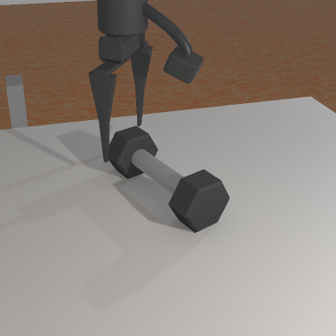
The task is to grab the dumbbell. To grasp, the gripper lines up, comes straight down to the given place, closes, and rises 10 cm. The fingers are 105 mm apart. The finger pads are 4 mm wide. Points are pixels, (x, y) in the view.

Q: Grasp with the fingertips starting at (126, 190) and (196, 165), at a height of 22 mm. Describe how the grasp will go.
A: It's held firmly, and lifts cleanly.
